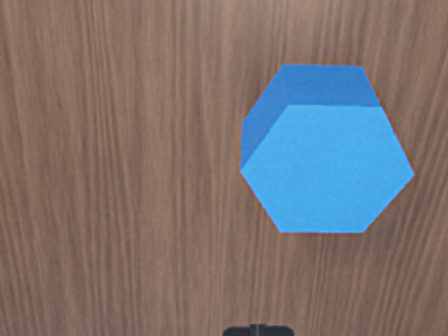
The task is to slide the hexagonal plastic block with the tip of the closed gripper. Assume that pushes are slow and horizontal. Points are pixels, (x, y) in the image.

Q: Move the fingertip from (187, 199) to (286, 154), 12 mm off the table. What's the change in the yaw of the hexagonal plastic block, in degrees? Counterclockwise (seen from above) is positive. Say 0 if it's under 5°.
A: 0
